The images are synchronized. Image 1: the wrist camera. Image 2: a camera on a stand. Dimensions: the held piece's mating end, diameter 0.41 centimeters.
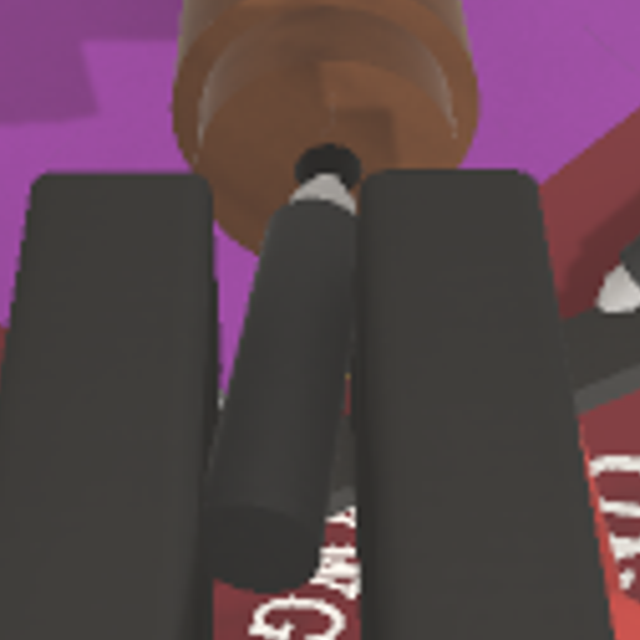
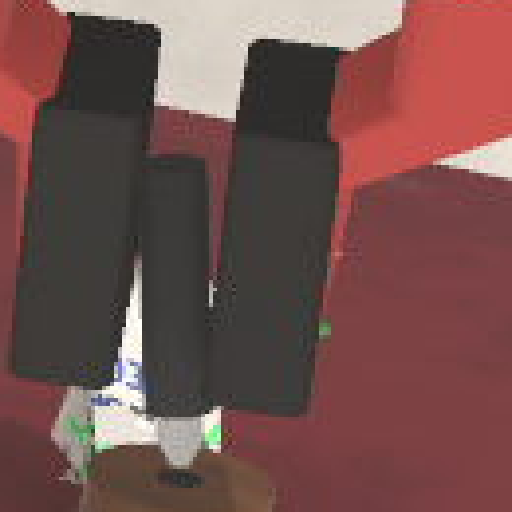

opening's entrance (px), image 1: (328, 171)
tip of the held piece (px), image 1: (327, 184)
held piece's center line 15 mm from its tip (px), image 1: (294, 353)
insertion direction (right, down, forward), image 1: [-0.02, -0.57, 0.82]
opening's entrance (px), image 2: (179, 478)
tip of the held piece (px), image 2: (180, 464)
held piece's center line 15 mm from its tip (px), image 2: (175, 304)
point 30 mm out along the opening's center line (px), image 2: (220, 161)
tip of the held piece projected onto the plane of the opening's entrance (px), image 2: (178, 478)
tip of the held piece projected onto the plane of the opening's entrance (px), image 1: (326, 171)
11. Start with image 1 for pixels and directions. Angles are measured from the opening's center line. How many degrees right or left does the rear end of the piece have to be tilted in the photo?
8° right.
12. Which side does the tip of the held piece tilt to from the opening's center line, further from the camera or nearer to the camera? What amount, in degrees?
1 degree further
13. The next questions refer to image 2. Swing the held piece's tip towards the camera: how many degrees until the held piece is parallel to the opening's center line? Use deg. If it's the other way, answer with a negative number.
-1
